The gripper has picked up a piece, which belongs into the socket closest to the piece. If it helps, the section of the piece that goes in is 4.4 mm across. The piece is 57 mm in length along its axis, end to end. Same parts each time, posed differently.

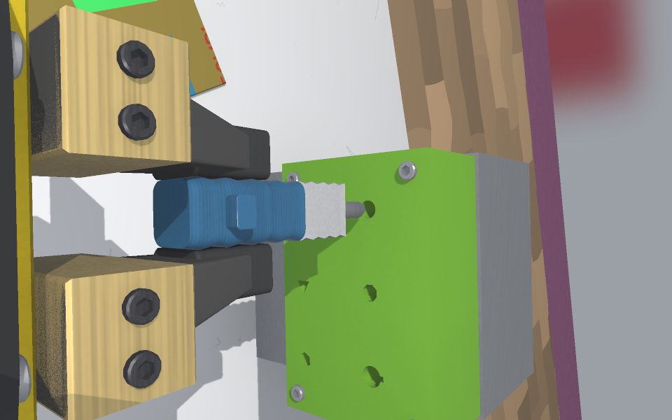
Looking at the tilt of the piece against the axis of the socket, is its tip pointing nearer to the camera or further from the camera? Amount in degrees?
0 deg
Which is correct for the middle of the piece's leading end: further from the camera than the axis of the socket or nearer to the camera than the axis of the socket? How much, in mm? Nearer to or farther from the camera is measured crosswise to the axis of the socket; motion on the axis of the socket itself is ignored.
0 mm
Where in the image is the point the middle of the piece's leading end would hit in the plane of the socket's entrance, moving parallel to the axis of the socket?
[367, 209]

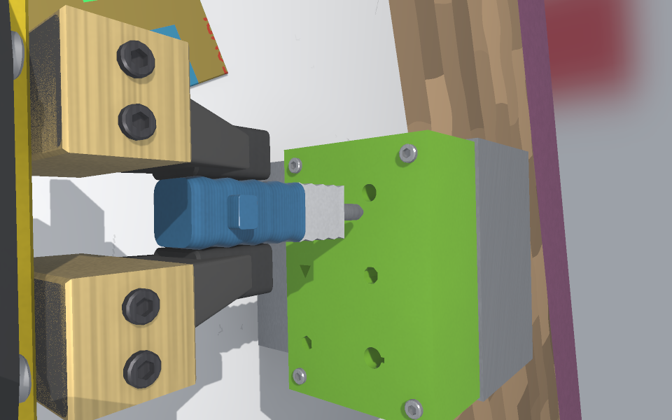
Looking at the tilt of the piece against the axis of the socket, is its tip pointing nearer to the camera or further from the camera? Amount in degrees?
Further, 1 deg
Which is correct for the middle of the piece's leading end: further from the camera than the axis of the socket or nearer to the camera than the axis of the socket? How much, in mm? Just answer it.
0 mm
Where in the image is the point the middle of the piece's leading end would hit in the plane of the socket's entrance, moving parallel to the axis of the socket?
[369, 211]

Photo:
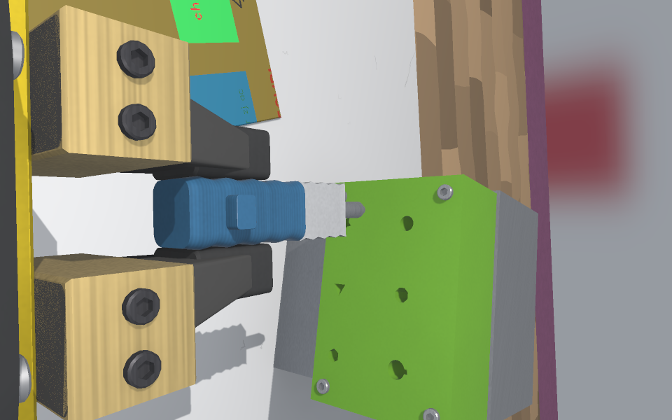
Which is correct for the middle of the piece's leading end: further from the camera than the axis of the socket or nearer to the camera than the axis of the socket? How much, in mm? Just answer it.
Nearer, 3 mm
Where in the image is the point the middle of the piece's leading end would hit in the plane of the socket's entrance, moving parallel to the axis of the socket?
[415, 225]

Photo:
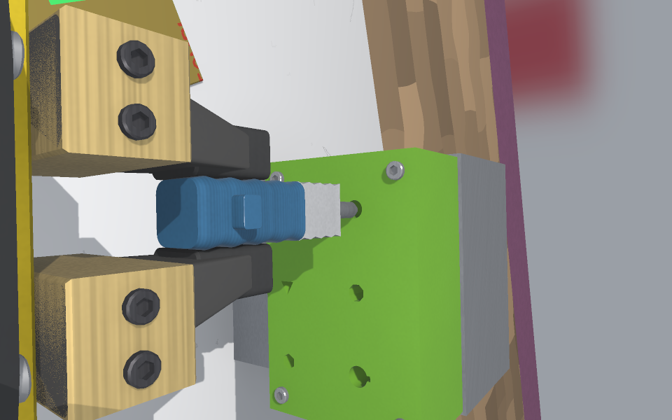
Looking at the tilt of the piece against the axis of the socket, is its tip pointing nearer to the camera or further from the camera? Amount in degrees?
0 deg
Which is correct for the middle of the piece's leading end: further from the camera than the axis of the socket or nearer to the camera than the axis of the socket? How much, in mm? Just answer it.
0 mm
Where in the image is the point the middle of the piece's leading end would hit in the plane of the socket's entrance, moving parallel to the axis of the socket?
[354, 209]

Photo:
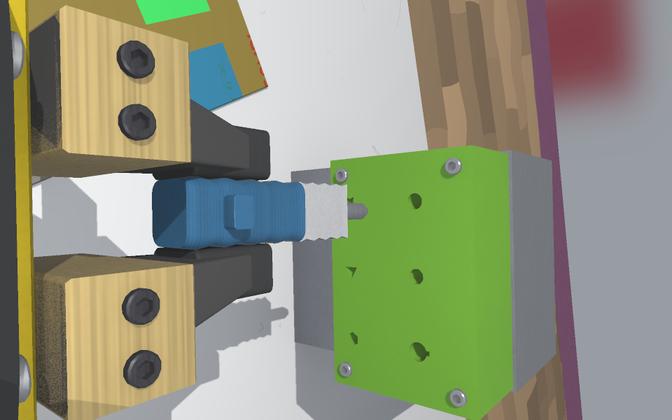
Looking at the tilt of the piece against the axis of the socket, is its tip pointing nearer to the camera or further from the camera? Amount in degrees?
Nearer, 2 deg
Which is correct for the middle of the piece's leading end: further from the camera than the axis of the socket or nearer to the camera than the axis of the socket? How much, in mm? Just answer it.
Further, 2 mm
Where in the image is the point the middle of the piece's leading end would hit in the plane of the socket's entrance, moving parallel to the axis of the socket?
[409, 209]

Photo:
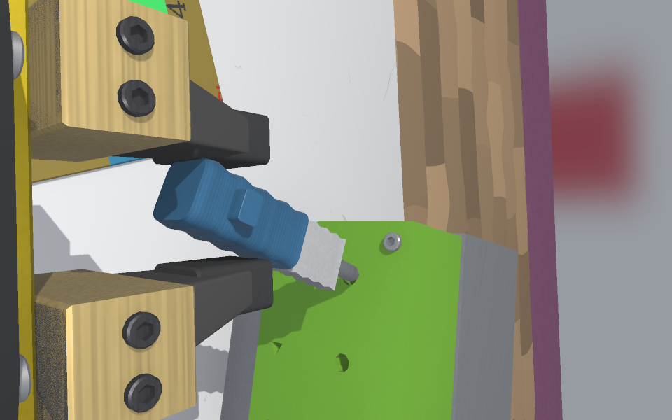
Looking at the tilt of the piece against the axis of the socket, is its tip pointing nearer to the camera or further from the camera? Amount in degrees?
0 deg
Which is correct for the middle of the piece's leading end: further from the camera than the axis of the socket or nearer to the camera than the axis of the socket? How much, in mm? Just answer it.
Nearer, 3 mm
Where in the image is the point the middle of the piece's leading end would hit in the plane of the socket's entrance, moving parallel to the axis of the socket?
[359, 276]

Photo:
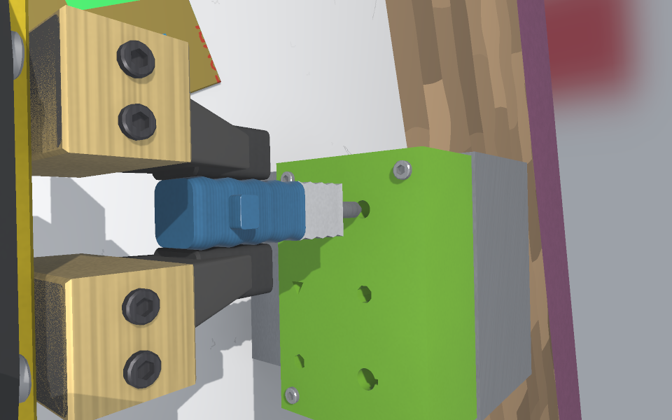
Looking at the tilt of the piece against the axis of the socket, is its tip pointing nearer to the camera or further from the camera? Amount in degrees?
Further, 2 deg
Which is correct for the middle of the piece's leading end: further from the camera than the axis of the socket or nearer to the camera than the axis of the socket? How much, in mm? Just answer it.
Further, 1 mm
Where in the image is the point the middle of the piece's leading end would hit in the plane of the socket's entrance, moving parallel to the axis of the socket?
[358, 209]

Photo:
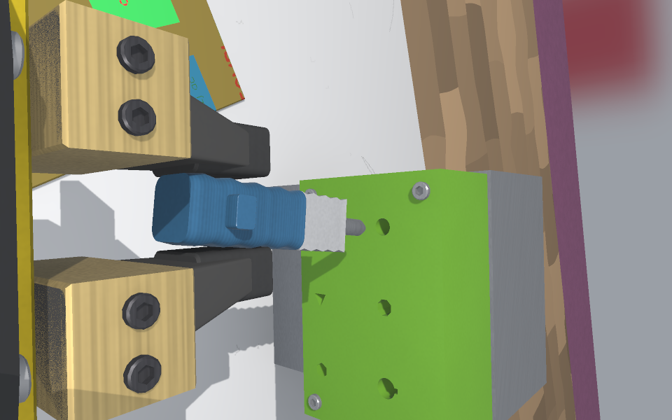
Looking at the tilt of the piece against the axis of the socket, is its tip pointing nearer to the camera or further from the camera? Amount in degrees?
Further, 2 deg
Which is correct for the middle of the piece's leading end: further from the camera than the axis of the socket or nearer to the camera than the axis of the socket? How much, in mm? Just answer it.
0 mm
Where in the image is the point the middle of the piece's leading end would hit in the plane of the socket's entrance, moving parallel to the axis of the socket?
[382, 226]
